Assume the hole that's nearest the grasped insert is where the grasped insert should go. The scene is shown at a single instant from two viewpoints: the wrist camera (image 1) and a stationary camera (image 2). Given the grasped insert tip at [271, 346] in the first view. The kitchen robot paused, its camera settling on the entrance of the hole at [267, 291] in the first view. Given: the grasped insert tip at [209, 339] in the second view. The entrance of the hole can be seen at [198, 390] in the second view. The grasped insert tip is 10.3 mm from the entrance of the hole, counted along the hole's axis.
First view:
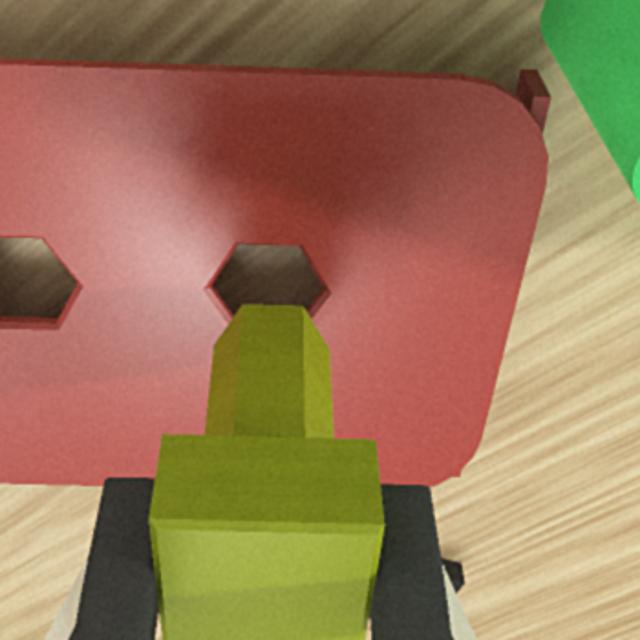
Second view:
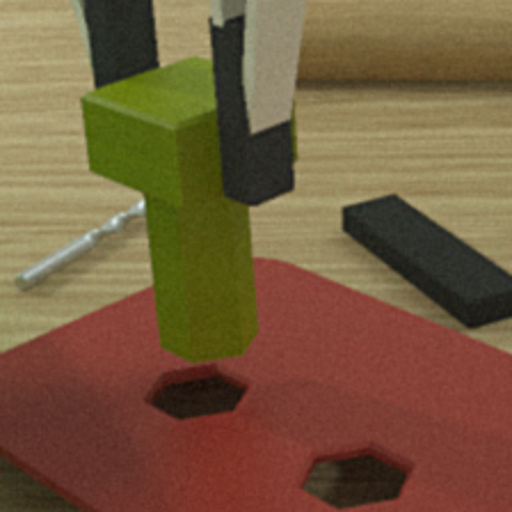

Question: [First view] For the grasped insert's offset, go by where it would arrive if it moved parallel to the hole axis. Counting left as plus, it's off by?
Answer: -1.1 mm
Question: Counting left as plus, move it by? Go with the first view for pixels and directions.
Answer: 1.1 mm
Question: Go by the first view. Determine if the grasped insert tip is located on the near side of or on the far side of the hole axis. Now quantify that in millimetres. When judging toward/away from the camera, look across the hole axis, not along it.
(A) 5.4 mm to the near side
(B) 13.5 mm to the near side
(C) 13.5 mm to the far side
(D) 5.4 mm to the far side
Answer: D
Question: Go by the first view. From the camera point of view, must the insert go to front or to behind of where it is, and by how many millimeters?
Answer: To front, 5.4 mm
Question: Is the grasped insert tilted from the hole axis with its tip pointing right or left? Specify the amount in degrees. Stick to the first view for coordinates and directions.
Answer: 0°
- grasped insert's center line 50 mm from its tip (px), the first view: [266, 552]
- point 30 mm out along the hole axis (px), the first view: [264, 392]
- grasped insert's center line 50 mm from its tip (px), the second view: [189, 125]
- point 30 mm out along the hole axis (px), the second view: [185, 268]
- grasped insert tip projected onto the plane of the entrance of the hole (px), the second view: [213, 379]
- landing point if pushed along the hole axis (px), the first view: [272, 314]
